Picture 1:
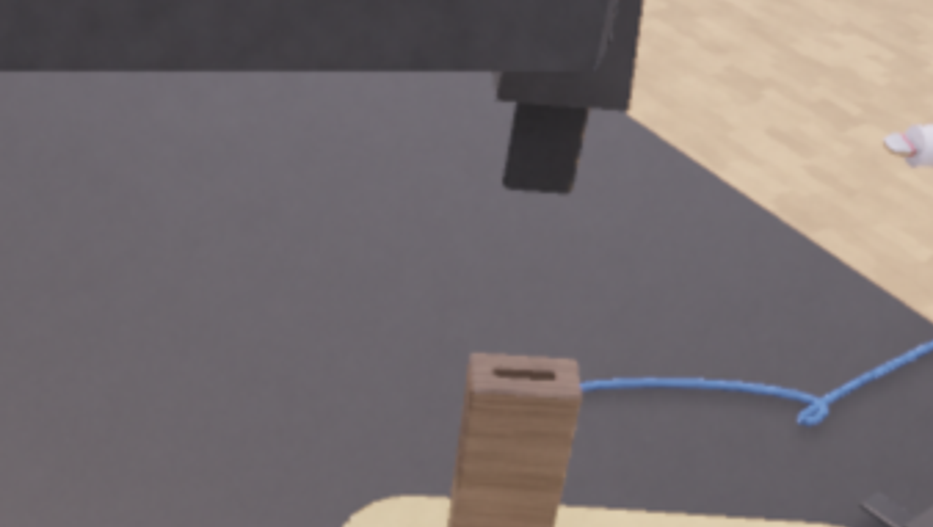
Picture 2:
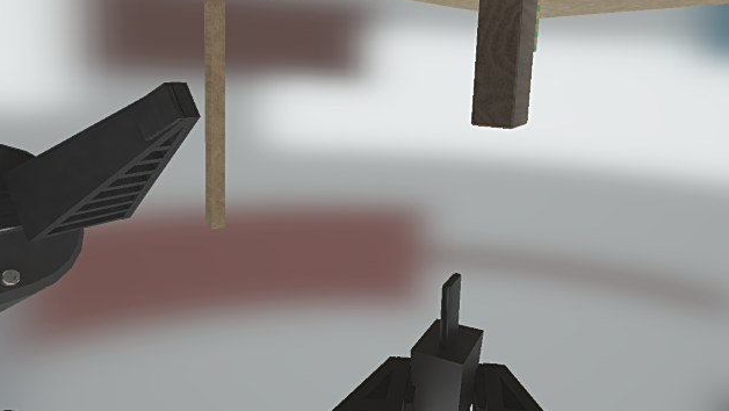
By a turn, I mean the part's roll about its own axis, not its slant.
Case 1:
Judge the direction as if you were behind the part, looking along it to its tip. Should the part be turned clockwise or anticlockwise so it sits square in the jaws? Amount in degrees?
clockwise, 19°
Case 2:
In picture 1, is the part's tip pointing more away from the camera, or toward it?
away
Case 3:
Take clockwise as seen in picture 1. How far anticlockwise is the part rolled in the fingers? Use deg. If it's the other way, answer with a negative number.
19
